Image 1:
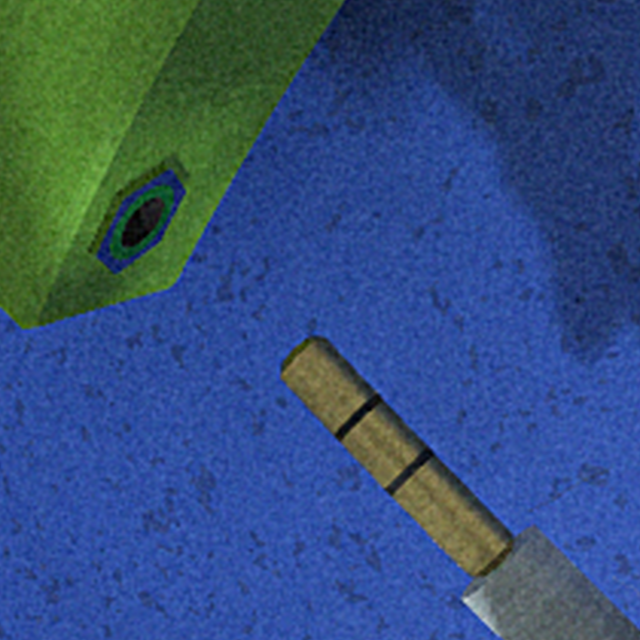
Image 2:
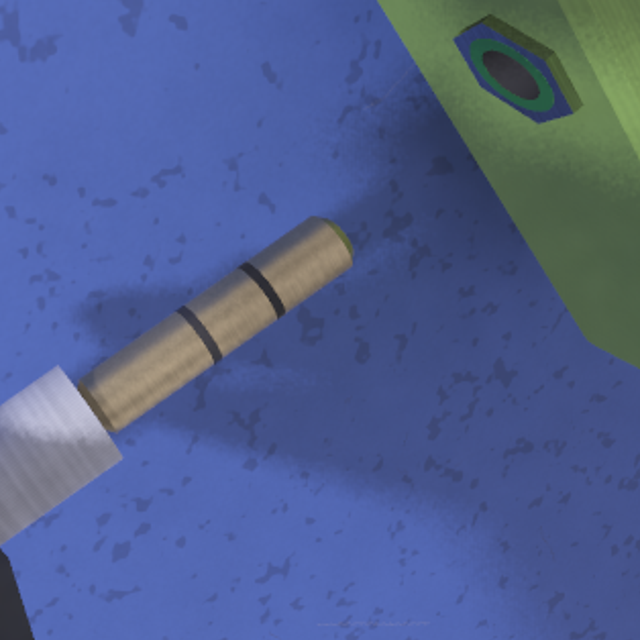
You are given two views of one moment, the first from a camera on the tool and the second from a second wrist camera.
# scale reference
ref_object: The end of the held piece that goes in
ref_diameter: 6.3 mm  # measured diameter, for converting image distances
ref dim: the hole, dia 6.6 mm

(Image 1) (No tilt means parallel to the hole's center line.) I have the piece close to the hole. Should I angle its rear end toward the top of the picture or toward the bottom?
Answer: Top
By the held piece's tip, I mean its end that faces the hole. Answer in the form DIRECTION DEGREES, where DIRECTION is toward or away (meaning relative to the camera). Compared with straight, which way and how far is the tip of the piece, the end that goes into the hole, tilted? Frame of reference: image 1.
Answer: toward 4.7
